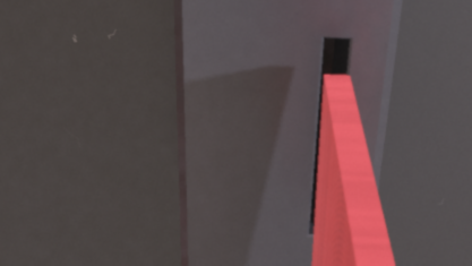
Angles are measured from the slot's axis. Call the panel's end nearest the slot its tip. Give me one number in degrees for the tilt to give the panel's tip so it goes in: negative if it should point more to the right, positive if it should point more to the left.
-3°

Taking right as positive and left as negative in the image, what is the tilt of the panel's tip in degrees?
-3°

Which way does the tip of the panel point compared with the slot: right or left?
Left

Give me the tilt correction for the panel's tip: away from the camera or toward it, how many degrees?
Toward the camera, 7°

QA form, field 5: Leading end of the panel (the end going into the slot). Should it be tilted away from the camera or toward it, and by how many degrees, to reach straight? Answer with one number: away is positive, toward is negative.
-7°

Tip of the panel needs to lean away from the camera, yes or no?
No

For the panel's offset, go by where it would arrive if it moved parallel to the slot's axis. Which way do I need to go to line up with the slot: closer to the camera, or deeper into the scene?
Closer to the camera.
